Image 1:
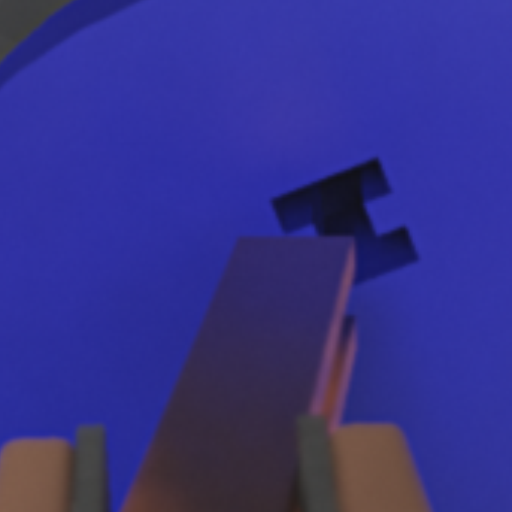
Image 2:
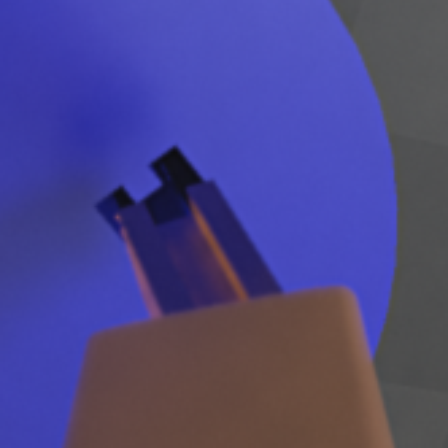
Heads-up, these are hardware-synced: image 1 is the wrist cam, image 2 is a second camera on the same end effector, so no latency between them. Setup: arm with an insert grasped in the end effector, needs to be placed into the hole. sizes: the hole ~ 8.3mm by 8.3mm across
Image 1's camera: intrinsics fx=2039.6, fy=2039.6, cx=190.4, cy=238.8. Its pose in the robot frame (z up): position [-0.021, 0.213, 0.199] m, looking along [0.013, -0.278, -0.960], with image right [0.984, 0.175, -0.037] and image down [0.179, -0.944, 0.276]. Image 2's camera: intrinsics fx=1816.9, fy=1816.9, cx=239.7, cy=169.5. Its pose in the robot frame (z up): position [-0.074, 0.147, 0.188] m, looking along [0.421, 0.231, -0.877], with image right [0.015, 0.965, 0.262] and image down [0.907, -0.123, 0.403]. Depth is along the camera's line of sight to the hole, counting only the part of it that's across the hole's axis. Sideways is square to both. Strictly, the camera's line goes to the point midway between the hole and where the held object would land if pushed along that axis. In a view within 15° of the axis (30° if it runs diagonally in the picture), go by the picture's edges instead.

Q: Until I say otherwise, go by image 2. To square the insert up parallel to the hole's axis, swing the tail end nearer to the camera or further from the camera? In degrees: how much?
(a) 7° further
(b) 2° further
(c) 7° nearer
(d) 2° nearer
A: a

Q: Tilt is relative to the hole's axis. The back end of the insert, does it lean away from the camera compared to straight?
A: No

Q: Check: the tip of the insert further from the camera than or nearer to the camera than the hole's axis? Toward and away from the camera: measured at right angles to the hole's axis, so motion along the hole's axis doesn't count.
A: Nearer

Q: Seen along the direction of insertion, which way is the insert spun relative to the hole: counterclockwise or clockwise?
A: It's spun clockwise.
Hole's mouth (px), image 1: (345, 230)
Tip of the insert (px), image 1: (297, 290)
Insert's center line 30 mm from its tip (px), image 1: (240, 477)
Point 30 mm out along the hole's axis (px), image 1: (363, 372)
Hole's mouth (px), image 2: (163, 210)
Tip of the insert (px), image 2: (177, 239)
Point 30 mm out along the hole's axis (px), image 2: (264, 400)
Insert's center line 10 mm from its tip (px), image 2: (203, 289)
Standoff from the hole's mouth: 0.0117 m
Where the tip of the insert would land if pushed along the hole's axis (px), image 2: (144, 175)
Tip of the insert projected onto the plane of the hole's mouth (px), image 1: (295, 241)
